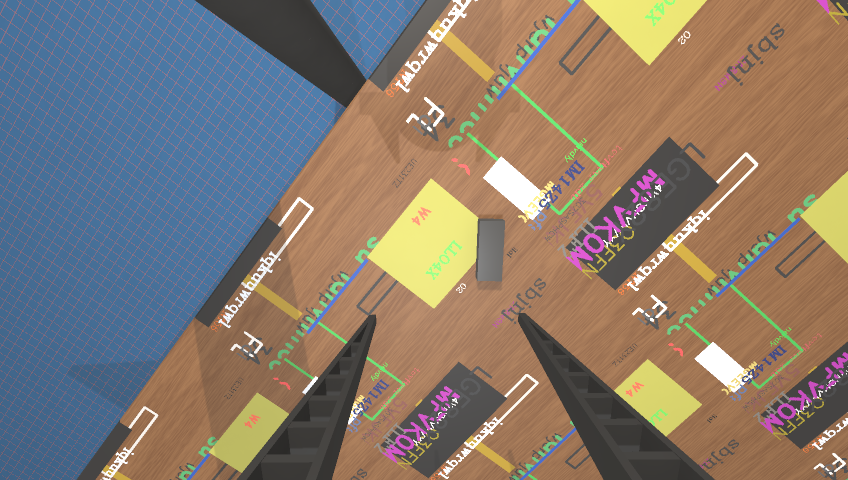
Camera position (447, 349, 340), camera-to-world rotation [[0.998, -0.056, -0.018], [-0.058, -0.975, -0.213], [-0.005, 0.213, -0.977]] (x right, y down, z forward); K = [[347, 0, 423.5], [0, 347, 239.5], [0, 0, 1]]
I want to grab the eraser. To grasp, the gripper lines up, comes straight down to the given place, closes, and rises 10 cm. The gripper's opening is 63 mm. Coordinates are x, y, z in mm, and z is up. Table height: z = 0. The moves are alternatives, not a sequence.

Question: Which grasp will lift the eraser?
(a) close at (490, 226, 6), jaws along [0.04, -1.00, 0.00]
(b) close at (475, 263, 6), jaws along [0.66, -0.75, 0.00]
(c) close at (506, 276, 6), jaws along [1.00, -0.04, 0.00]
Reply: (c)

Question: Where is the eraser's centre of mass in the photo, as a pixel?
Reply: (489, 249)

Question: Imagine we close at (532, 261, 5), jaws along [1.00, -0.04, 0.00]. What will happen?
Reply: A finger hits the eraser on the way in.

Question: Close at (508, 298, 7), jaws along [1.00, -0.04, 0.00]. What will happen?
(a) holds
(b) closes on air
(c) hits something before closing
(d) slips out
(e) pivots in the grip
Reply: b

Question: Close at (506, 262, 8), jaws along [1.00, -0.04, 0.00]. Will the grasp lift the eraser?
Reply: Yes.

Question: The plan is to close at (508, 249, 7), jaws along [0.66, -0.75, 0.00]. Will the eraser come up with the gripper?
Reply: Yes
